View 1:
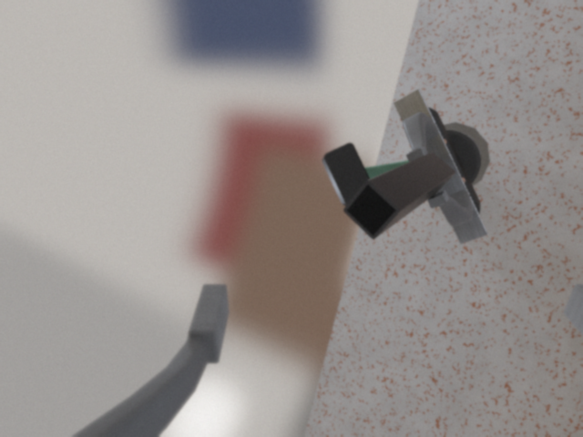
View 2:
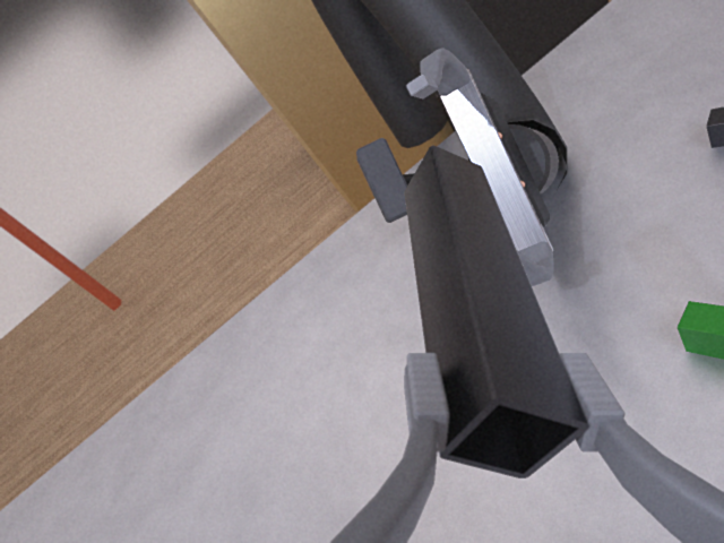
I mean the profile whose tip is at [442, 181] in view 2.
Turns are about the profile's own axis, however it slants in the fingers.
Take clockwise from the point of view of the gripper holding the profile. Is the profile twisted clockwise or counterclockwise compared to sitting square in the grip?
clockwise

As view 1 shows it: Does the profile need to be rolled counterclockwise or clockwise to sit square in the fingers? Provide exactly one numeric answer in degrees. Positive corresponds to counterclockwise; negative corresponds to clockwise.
-24

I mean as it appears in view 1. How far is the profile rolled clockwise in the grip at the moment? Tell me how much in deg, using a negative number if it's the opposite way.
-24

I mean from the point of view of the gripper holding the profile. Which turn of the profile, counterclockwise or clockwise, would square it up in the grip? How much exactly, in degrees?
counterclockwise, 24°
